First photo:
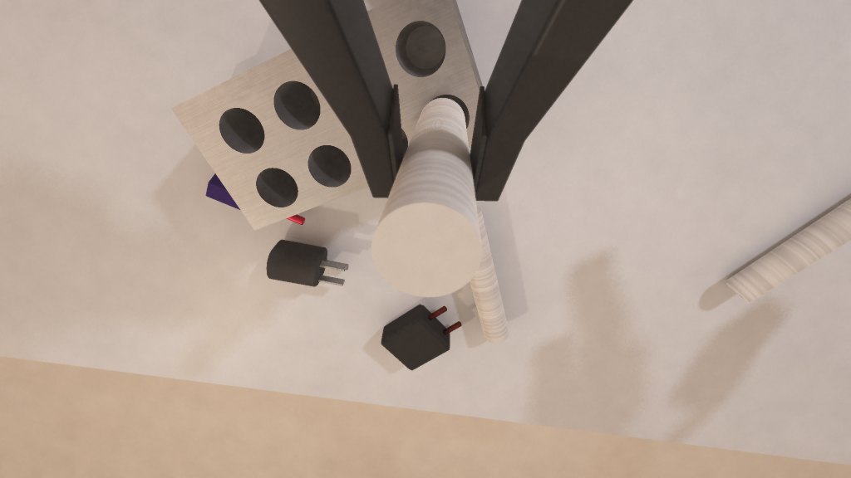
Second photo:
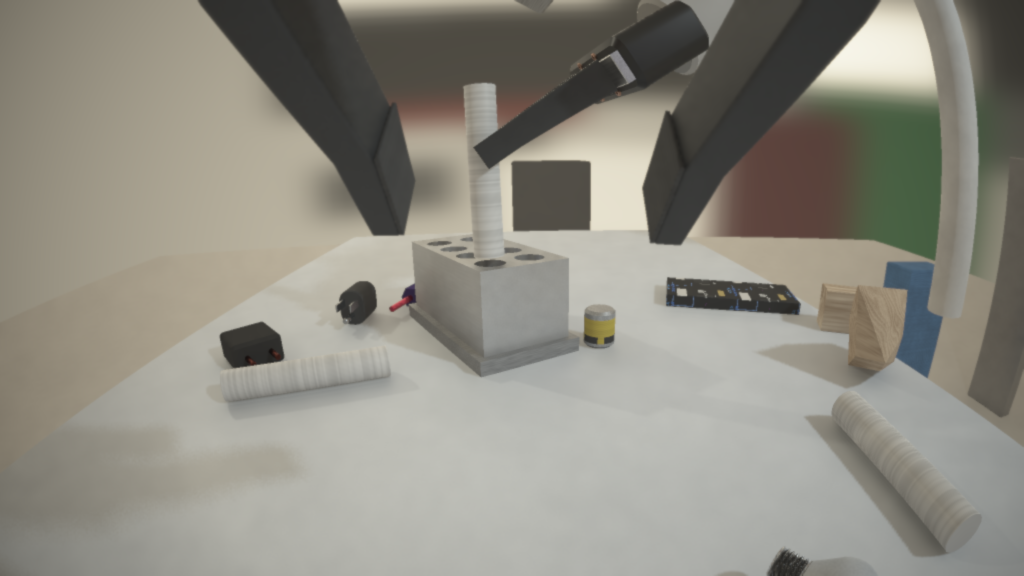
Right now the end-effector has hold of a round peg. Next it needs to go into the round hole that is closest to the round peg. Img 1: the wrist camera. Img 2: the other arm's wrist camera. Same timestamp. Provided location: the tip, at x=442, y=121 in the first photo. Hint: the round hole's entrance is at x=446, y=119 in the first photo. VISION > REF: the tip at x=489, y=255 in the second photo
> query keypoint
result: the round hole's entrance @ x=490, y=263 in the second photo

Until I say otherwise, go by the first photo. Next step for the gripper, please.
Shift the round peg 2 mm right. Then push it straight in.
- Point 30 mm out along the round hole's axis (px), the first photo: x=447, y=133
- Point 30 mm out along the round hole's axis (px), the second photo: x=488, y=217
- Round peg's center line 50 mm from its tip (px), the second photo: x=484, y=178
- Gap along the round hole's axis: 5 mm
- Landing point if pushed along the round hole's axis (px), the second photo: x=489, y=262
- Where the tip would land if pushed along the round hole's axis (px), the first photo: x=442, y=119
